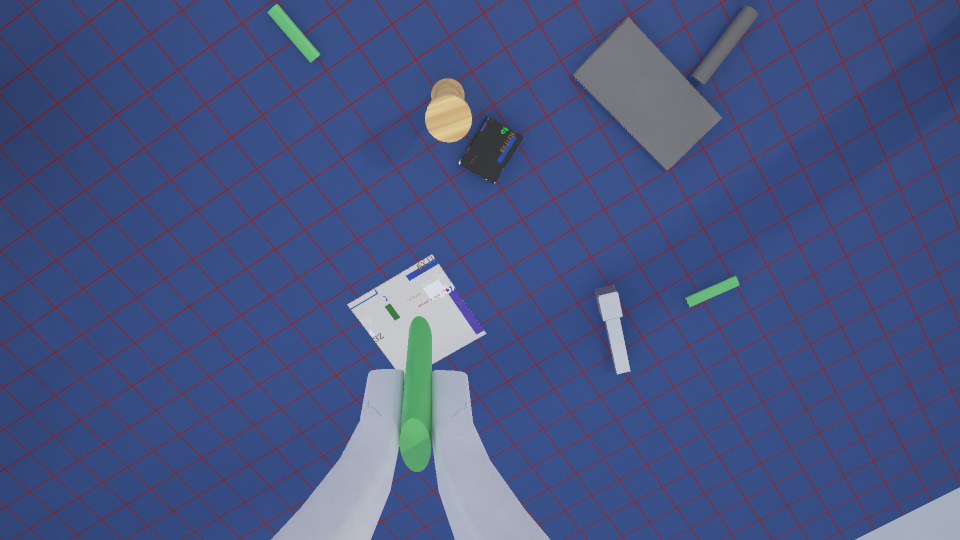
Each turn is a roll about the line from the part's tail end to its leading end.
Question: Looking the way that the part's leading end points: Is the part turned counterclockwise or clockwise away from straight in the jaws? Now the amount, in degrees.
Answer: Counterclockwise, 6 degrees
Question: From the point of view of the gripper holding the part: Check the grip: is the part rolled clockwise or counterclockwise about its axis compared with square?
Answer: Counterclockwise
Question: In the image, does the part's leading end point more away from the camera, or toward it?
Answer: Away
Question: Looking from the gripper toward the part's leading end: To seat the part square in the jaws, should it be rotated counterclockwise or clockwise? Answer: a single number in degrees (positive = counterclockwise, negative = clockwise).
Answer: -6
